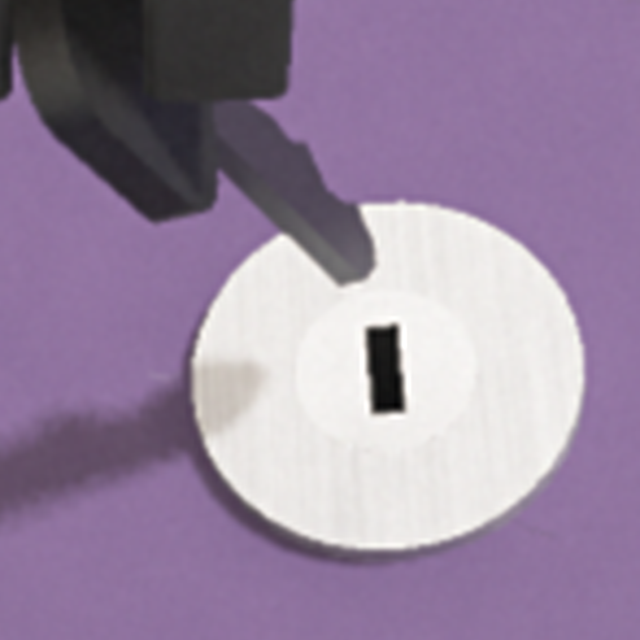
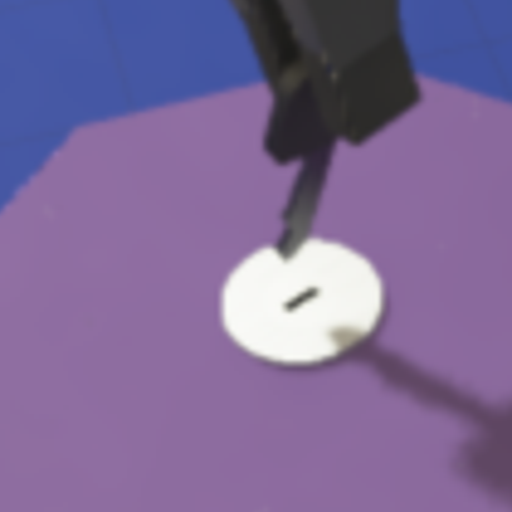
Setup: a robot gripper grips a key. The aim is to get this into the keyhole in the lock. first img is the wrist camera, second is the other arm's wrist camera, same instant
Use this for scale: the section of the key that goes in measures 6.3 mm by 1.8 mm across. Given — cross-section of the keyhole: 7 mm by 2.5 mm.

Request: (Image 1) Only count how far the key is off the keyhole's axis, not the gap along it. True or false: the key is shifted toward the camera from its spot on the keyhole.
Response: False
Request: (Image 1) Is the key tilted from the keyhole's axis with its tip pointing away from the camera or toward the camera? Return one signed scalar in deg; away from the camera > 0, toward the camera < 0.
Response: 7
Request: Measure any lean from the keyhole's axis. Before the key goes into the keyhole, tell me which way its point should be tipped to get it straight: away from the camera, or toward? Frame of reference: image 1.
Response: Toward
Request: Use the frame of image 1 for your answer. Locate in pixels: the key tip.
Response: (363, 255)
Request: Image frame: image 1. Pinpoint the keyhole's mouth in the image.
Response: (384, 369)
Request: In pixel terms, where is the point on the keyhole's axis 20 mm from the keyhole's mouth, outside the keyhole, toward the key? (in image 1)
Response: (349, 214)
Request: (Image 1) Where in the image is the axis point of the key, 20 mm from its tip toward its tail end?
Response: (249, 139)
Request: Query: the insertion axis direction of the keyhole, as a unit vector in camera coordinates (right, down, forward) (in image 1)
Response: [0.21, 0.61, 0.77]
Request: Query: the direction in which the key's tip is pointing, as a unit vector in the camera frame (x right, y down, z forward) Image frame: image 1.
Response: [0.44, 0.44, 0.78]
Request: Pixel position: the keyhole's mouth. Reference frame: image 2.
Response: (301, 299)
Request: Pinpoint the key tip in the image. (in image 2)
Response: (285, 257)
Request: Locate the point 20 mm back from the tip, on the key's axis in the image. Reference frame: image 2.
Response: (307, 180)
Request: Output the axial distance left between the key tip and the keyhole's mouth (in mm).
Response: 11.7
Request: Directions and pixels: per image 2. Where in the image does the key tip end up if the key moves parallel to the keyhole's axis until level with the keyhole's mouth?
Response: (291, 304)
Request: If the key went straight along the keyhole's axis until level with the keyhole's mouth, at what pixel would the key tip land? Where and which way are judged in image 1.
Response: (383, 344)
